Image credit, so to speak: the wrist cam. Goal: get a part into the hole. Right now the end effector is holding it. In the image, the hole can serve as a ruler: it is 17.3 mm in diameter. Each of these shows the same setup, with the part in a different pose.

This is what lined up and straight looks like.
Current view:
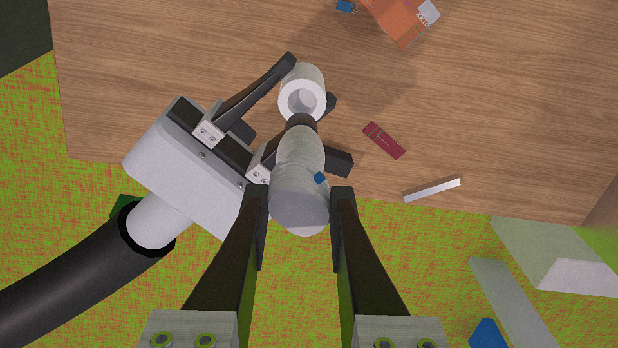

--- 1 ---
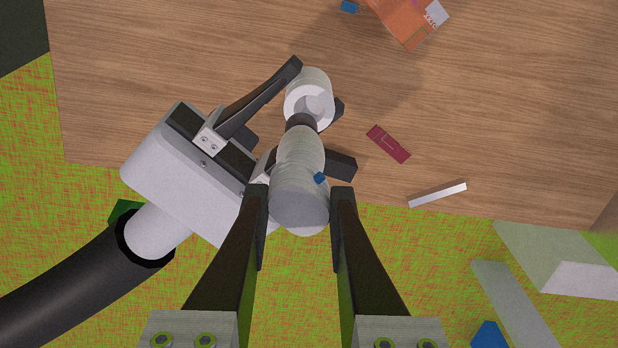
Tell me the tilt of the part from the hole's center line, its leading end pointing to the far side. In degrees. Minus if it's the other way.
0
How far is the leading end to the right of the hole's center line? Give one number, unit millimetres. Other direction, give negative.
-4
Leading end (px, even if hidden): (301, 127)

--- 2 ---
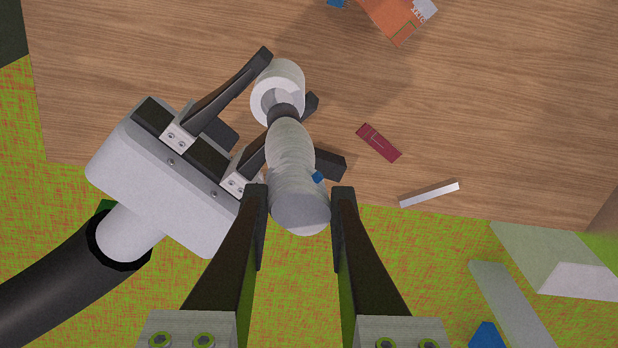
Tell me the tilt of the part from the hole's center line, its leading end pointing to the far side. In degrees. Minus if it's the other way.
-4
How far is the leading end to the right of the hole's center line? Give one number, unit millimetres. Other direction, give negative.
4
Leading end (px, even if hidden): (282, 117)

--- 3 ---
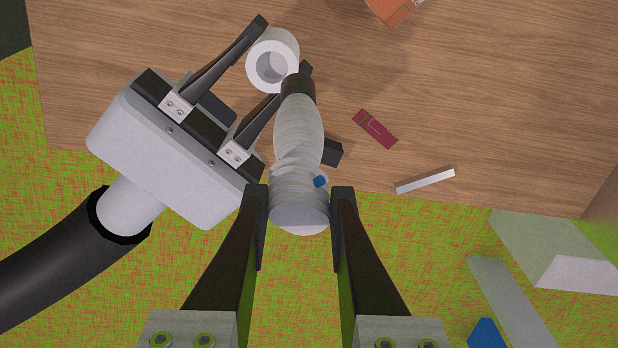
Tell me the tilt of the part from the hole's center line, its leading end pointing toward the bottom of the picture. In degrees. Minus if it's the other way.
-20
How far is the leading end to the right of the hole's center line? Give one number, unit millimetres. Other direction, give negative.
14
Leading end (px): (297, 86)
